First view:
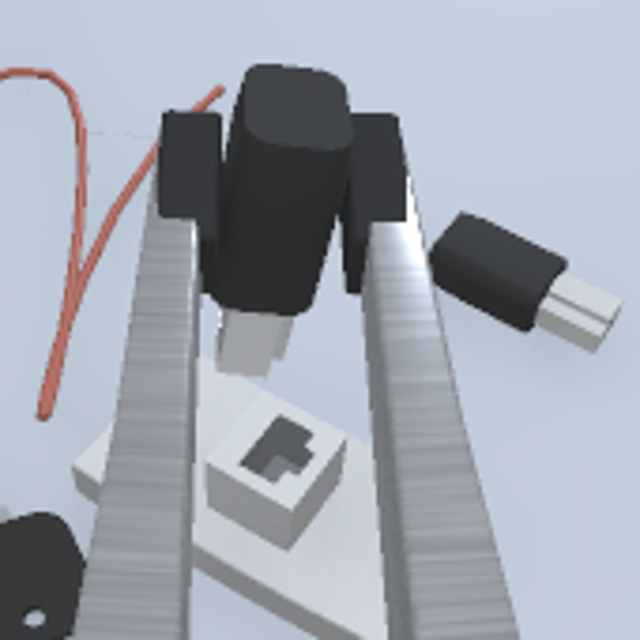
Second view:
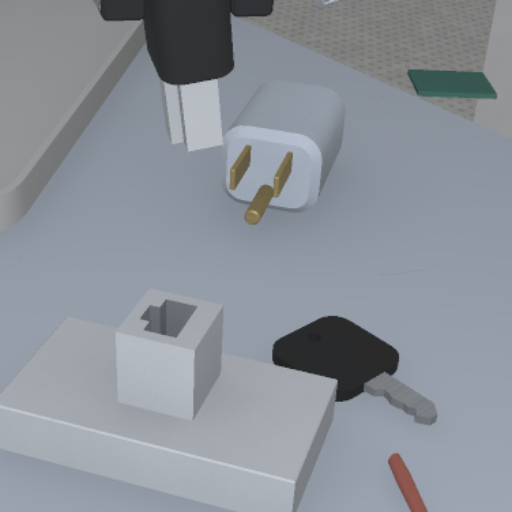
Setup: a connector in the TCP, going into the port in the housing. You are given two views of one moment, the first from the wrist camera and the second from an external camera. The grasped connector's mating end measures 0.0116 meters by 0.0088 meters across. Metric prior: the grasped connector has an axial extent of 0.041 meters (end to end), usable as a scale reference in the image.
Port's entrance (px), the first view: [277, 448]
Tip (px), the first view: [241, 344]
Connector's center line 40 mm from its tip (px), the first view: [295, 114]
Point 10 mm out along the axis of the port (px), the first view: [278, 419]
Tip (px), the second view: [198, 132]
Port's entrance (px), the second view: [171, 318]
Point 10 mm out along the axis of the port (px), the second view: [171, 276]
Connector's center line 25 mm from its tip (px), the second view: [184, 6]
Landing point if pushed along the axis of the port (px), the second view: [194, 303]
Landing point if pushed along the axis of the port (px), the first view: [240, 470]

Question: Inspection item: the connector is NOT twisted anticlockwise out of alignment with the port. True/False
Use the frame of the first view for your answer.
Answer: False

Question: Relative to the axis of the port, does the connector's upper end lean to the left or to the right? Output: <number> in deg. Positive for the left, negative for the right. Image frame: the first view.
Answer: -8

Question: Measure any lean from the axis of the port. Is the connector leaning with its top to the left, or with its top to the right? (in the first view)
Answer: Top to the right

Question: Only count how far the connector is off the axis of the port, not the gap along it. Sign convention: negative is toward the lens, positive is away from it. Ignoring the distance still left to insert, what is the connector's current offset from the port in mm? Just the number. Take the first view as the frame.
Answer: -4.6

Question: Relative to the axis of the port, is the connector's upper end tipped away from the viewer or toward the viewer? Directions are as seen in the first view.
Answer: Away

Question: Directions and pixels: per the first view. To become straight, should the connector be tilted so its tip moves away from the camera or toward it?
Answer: It should be tilted so its tip moves away from the camera.

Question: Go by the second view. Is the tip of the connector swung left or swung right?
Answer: It's swung right.
